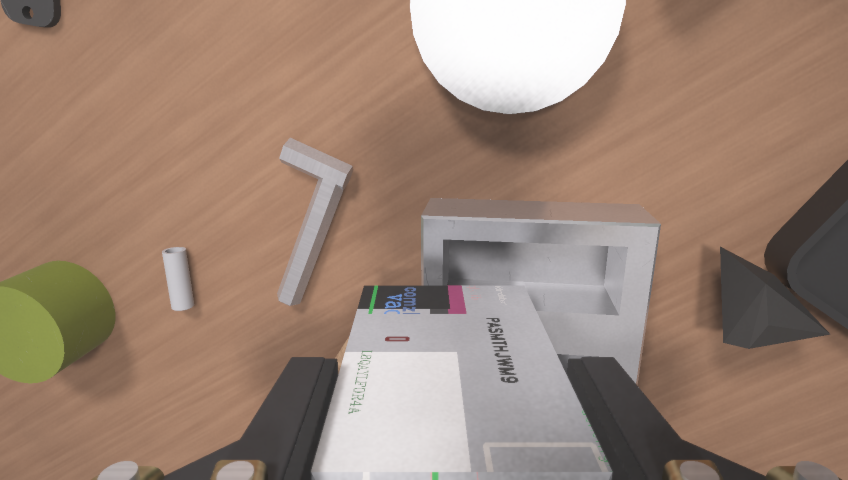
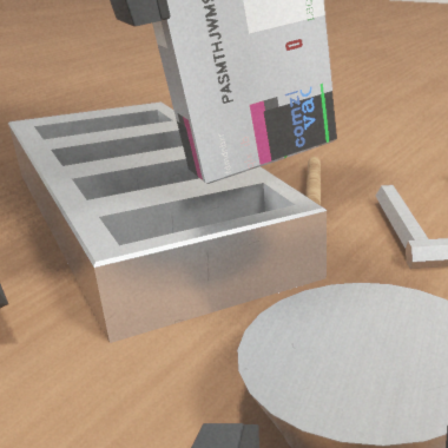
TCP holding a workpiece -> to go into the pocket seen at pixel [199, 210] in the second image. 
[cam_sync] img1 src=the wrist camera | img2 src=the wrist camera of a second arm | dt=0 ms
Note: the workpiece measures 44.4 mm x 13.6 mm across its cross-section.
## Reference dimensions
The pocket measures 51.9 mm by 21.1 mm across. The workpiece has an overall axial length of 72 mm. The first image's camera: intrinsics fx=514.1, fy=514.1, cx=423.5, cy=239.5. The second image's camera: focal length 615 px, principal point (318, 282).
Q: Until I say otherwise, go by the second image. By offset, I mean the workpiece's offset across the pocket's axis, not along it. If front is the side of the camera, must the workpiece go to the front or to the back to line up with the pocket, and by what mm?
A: To the front, 15 mm.
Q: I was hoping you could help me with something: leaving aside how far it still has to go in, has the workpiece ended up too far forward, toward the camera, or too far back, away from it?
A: back
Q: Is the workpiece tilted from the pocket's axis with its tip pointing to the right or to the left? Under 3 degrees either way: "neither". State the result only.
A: right
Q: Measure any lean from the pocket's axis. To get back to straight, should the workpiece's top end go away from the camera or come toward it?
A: Away
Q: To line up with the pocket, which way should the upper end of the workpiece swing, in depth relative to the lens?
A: Away from the lens
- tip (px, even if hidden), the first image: (443, 306)
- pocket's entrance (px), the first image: (531, 277)
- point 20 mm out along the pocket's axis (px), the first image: (536, 306)
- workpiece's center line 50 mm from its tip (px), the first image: (453, 418)
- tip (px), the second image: (264, 156)
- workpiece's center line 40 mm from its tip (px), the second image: (240, 17)
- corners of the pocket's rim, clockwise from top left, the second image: (98, 216), (263, 182), (295, 204), (119, 245)
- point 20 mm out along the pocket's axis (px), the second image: (192, 142)
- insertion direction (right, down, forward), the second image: [0.00, 0.86, 0.50]
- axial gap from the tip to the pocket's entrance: 10 mm
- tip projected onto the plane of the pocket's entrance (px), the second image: (266, 187)
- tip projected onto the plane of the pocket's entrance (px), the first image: (446, 292)
